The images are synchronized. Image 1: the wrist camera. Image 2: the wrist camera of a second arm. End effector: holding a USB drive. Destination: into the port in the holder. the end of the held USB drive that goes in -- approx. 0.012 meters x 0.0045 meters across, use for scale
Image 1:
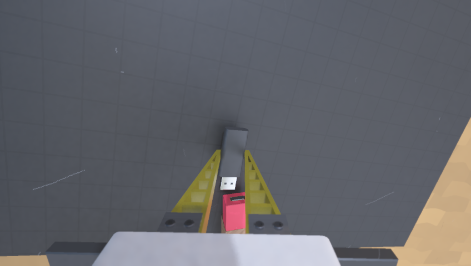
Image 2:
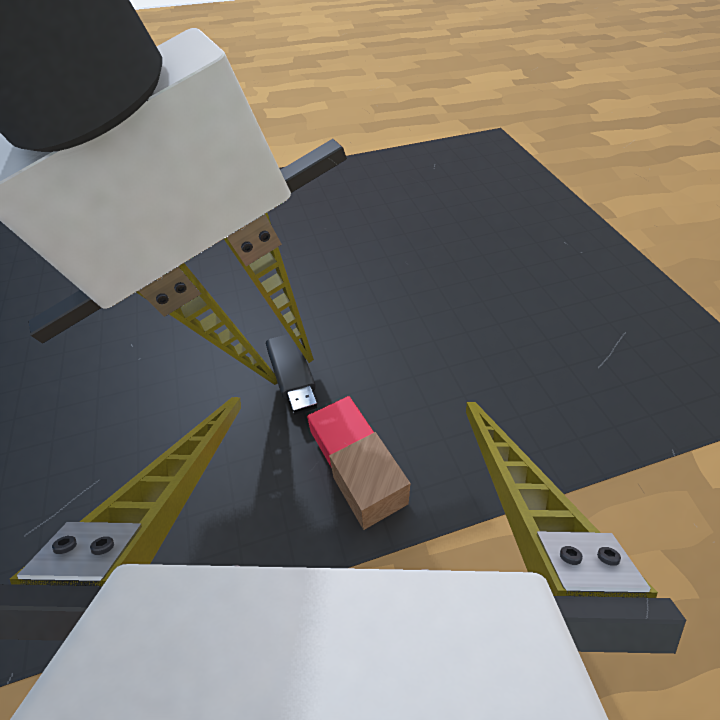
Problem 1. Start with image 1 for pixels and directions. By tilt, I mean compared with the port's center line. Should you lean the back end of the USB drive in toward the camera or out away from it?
toward

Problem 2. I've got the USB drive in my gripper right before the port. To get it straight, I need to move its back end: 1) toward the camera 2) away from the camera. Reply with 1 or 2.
1

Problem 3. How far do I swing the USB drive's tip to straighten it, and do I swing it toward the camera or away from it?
3°, away from the camera

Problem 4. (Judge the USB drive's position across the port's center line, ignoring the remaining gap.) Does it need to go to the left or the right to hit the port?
right

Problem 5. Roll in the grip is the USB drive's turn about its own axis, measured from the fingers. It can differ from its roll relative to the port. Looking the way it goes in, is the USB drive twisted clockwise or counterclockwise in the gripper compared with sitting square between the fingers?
It's twisted counterclockwise in the gripper.

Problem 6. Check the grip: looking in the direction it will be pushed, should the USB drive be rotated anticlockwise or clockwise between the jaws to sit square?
It should be rotated clockwise between the jaws.

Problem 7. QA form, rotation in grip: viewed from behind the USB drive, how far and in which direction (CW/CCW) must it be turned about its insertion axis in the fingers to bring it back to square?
17° CW

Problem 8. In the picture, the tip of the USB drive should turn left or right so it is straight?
right
